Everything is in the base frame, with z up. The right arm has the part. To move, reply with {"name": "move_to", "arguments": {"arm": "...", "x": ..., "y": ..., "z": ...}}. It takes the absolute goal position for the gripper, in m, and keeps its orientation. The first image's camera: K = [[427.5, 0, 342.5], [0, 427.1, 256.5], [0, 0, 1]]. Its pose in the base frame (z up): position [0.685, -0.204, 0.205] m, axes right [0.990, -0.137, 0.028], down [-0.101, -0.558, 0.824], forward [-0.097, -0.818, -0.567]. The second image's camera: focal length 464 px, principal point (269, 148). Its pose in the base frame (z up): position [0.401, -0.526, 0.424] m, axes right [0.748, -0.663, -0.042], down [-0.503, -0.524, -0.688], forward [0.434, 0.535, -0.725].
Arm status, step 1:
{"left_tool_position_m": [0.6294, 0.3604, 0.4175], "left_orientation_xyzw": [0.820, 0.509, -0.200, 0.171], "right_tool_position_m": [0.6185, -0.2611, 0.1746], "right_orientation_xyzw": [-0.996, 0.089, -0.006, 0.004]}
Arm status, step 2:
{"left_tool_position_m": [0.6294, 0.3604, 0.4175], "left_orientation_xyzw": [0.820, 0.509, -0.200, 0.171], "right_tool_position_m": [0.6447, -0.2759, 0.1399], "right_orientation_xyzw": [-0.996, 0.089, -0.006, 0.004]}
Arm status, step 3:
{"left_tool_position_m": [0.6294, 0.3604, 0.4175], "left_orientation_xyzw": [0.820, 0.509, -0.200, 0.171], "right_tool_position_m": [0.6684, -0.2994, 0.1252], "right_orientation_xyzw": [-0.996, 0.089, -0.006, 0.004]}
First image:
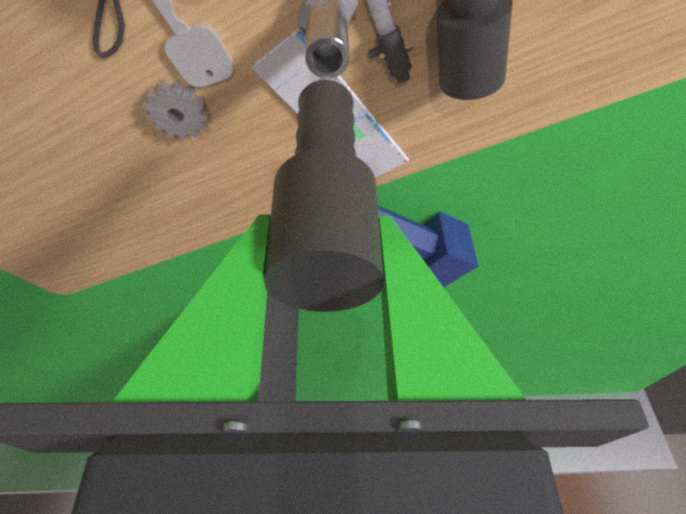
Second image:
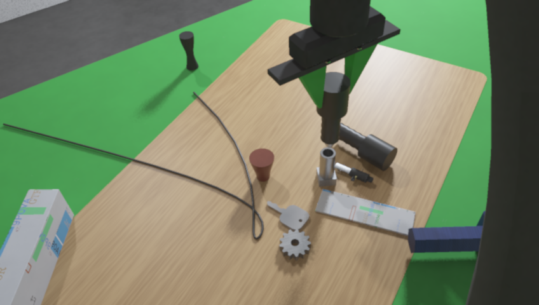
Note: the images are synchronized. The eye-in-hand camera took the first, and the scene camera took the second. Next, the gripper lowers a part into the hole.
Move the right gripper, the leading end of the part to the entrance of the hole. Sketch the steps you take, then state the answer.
Now at [0.6684, -0.2994, 0.1252]
Move by [0.0009, 0.0018, -0.0135]
x: 0.6684 + 0.0009 = 0.6693
y: -0.2994 + 0.0018 = -0.2976
z: 0.1252 - 0.0135 = 0.1117
=> {"name": "move_to", "arguments": {"arm": "right", "x": 0.6693, "y": -0.2976, "z": 0.1117}}

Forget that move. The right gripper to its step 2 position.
{"name": "move_to", "arguments": {"arm": "right", "x": 0.6447, "y": -0.2759, "z": 0.1399}}
